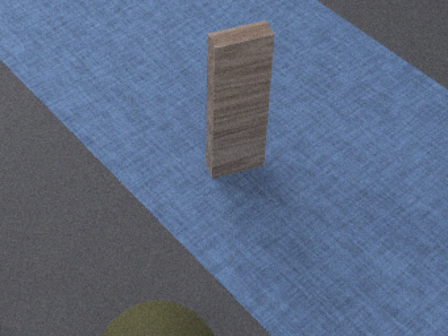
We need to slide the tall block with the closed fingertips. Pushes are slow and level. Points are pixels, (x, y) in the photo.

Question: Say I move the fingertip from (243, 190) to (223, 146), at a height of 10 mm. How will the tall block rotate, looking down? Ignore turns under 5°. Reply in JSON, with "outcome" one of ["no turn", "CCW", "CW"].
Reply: {"outcome": "CW"}
